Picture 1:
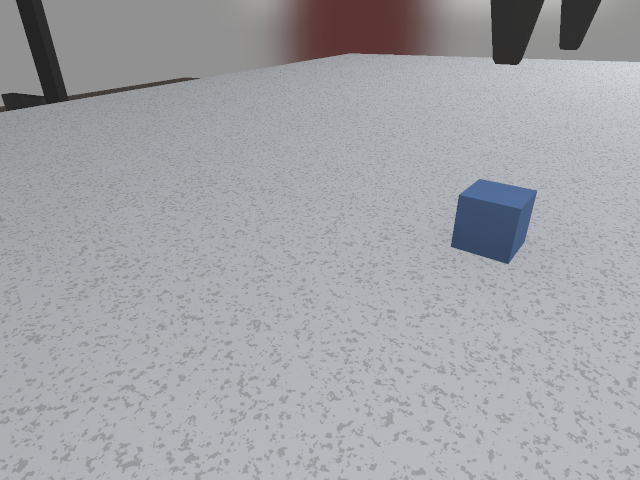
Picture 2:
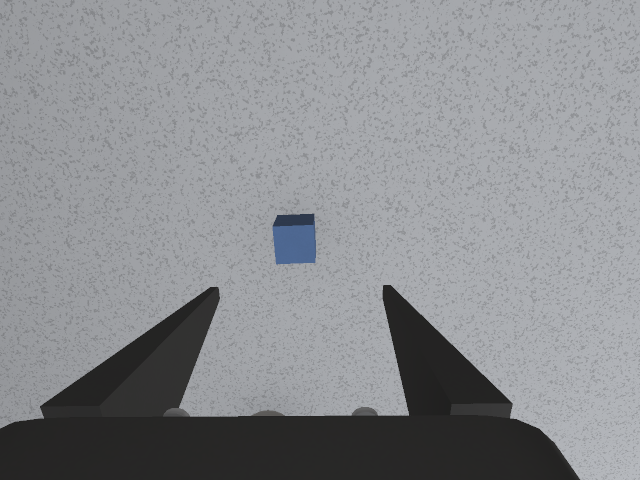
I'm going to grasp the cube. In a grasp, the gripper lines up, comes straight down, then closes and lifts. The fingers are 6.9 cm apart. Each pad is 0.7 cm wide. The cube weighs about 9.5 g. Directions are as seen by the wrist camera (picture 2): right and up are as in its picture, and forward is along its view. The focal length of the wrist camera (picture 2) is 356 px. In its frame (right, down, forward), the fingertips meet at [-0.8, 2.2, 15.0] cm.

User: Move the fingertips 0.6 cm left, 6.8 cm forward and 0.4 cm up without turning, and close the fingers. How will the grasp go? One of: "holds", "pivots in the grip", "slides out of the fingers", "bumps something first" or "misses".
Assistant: misses
